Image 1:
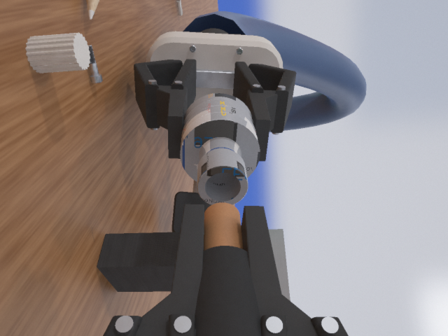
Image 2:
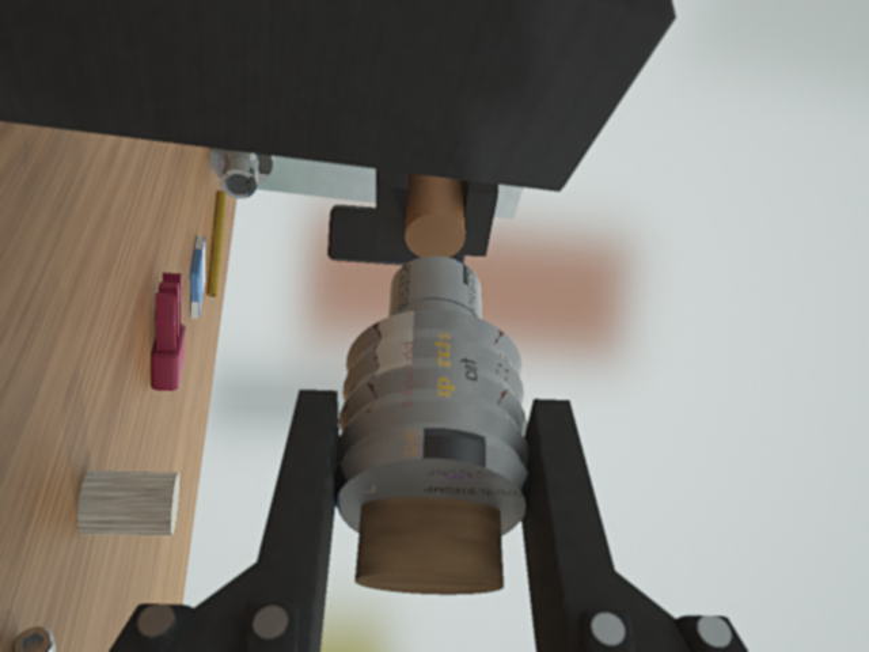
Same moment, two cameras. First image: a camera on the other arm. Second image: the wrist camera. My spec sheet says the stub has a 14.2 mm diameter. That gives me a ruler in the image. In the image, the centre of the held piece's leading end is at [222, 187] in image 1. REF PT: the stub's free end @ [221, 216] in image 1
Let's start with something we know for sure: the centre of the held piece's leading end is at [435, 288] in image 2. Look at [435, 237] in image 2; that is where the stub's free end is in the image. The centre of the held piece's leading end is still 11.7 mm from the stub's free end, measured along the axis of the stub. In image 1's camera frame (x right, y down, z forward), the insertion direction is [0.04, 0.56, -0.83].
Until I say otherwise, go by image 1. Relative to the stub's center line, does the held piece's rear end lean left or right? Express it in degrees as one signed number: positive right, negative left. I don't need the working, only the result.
-1

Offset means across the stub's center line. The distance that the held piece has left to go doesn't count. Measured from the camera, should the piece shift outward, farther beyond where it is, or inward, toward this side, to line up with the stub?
Outward

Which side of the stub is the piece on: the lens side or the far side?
the lens side

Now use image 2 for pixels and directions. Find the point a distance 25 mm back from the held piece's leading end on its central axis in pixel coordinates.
[433, 372]

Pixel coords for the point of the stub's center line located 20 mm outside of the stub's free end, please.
[435, 296]

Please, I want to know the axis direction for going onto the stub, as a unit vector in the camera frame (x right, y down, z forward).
[-0.01, -0.73, 0.68]

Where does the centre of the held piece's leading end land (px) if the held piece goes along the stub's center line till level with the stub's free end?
[435, 255]

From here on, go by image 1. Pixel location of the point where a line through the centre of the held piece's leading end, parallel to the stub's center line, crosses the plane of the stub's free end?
[223, 205]

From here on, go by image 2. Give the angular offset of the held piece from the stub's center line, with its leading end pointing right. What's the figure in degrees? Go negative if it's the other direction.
1
